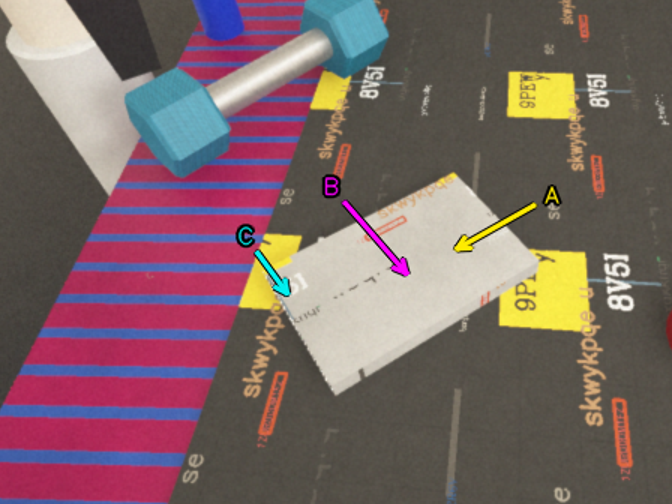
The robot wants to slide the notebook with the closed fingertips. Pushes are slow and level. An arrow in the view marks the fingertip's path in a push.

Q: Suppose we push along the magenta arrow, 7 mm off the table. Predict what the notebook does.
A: It slides along with almost no turn.
